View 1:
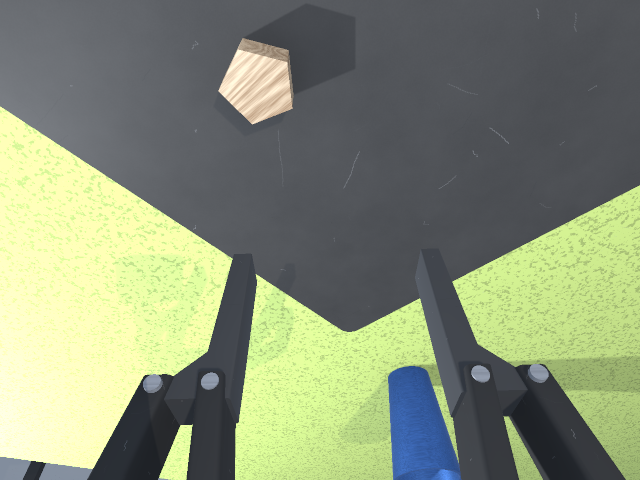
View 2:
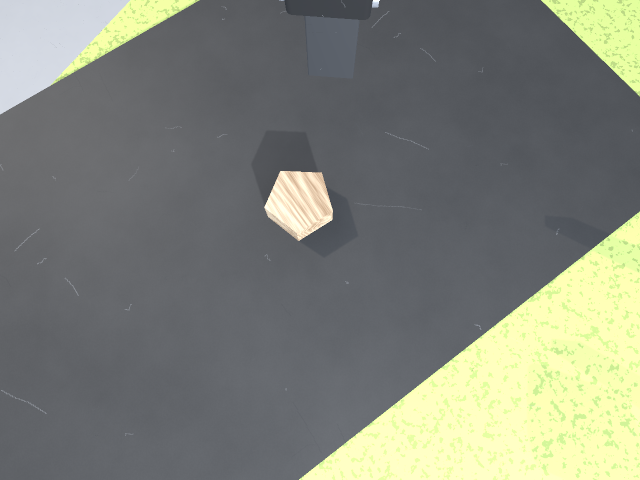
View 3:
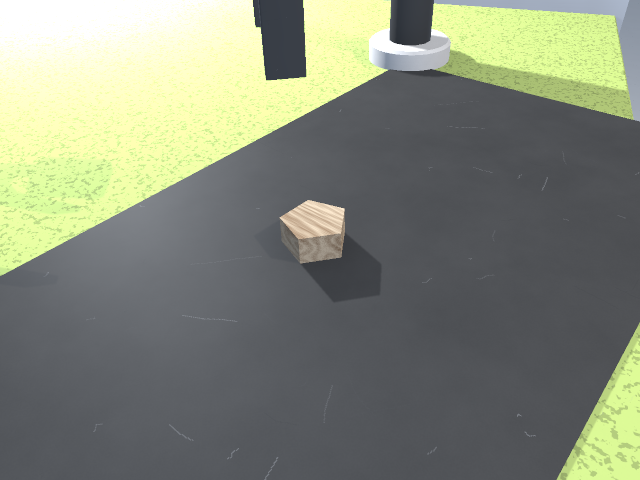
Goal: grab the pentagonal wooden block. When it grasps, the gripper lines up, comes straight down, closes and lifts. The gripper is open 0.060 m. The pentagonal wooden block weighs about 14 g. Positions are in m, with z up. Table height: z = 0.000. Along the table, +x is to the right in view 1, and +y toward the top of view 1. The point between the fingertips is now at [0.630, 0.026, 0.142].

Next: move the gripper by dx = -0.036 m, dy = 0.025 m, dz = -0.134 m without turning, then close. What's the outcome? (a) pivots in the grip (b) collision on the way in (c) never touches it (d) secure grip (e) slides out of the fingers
d
